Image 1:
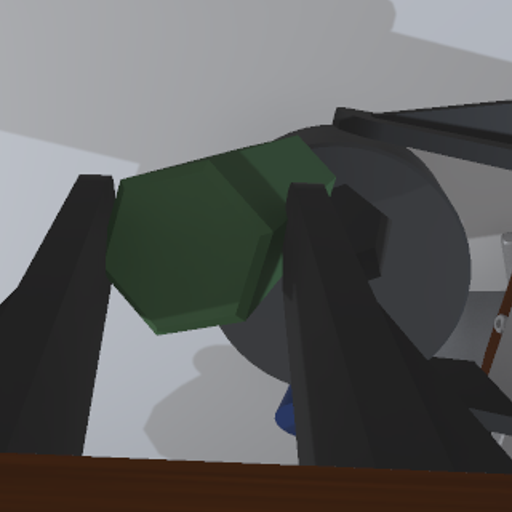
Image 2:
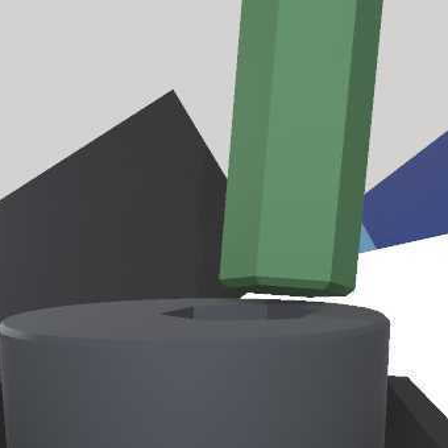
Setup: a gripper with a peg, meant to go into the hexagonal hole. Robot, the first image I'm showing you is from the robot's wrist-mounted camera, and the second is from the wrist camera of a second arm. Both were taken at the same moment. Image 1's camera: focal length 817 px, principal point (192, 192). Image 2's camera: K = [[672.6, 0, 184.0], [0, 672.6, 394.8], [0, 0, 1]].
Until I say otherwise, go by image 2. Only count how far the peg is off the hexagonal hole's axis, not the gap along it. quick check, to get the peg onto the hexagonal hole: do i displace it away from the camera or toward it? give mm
toward the camera, 14.3 mm

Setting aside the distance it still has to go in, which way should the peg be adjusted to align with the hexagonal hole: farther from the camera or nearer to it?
Nearer

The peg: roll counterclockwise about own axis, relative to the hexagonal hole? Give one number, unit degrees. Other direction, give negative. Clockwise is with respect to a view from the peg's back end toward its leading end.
-8

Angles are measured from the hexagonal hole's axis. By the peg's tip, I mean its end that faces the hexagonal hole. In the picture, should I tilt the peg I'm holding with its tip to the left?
No

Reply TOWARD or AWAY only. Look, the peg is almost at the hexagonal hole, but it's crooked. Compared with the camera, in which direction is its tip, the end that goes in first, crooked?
TOWARD

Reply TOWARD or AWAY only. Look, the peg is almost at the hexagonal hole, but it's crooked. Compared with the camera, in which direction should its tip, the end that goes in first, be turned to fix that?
AWAY
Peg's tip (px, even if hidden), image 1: (282, 187)
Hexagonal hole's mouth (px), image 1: (335, 240)
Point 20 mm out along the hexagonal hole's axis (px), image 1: (337, 271)
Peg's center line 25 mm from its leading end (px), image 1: (258, 202)
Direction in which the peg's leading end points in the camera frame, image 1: [0.27, -0.11, 0.96]
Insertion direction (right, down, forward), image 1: [0.15, -0.23, 0.96]
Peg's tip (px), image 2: (286, 291)
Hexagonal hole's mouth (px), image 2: (240, 311)
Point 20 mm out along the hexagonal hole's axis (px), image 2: (240, 172)
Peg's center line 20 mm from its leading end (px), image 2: (297, 170)
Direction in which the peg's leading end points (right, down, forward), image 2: [-0.08, 0.99, 0.08]
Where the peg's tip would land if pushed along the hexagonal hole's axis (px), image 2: (286, 303)
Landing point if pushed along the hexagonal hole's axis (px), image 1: (282, 185)

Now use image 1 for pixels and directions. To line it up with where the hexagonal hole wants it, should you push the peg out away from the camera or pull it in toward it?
Push out

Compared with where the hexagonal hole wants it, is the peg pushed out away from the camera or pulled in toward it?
Pulled in
